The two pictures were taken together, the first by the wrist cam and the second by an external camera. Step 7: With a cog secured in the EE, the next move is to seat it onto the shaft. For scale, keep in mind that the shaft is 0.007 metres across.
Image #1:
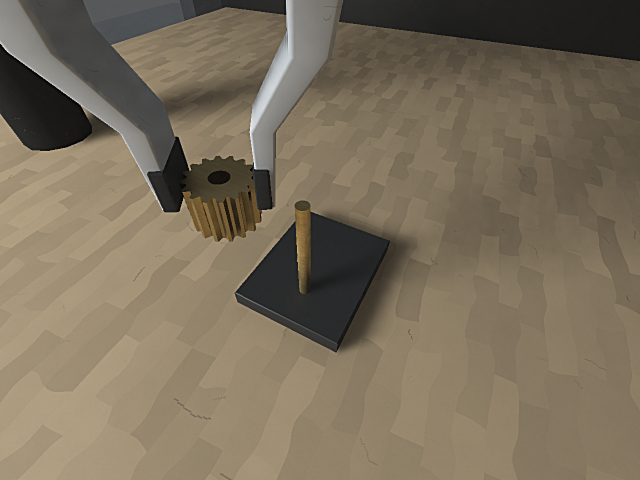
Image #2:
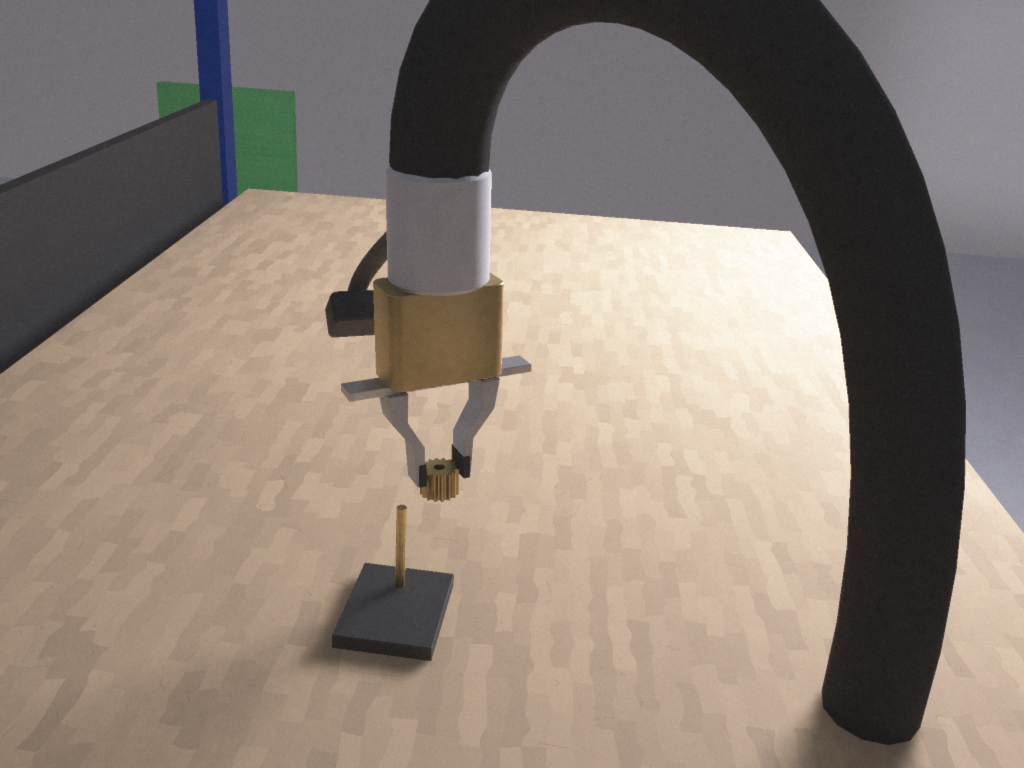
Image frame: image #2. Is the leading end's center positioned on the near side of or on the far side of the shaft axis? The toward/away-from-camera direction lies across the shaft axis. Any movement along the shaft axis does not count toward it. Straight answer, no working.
Far side
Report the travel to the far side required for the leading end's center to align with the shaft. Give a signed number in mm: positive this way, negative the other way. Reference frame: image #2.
-17.9
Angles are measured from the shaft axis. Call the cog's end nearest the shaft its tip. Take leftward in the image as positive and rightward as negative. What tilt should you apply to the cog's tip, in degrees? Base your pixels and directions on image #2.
2.5°
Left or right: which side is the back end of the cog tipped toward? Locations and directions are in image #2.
Left
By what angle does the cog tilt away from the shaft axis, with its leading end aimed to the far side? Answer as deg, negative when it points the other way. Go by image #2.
-1.2
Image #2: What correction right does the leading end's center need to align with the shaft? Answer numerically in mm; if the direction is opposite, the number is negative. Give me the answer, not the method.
-25.9
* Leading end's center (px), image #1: (228, 216)
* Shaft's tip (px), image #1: (302, 205)
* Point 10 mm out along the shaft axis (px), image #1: (301, 187)
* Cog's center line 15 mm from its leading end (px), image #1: (221, 188)
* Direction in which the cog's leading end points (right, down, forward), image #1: [-0.05, 0.65, 0.75]
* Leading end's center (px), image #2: (439, 492)
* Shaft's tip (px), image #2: (401, 507)
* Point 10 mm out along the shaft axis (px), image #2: (401, 494)
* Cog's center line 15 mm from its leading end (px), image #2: (439, 473)
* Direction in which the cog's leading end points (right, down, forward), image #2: [-0.02, 0.92, 0.40]
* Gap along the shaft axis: 1.8 mm
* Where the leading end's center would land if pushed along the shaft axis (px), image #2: (439, 494)
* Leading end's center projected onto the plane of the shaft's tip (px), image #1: (229, 220)
